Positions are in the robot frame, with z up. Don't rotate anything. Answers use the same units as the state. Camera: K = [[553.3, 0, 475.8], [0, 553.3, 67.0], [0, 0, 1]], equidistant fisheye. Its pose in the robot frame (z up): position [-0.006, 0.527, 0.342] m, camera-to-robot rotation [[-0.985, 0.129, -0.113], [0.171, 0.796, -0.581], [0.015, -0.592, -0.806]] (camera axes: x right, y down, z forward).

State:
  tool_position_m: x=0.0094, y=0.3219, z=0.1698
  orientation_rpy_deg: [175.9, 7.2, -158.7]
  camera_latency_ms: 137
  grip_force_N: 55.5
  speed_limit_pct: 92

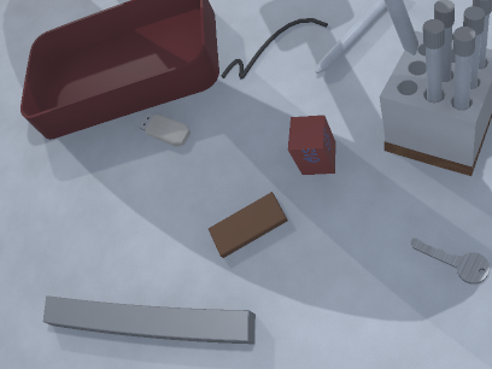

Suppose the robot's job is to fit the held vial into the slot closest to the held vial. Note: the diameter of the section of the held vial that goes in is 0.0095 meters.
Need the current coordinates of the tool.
x=0.0094, y=0.3219, z=0.1698
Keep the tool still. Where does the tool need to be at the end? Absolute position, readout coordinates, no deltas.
x=0.0094, y=0.3219, z=0.1698
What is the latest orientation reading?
[175.9, 7.2, -158.7]
